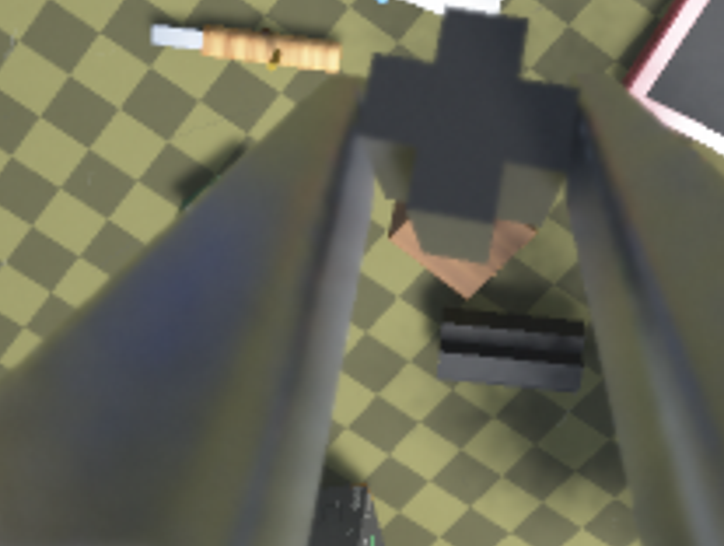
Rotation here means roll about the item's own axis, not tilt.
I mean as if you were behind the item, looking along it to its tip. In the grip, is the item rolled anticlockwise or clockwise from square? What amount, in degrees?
clockwise, 11 degrees
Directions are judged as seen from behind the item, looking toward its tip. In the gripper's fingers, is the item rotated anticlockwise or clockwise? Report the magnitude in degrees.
clockwise, 11 degrees
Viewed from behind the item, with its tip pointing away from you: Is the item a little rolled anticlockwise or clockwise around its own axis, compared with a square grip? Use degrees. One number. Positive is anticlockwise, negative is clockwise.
-11
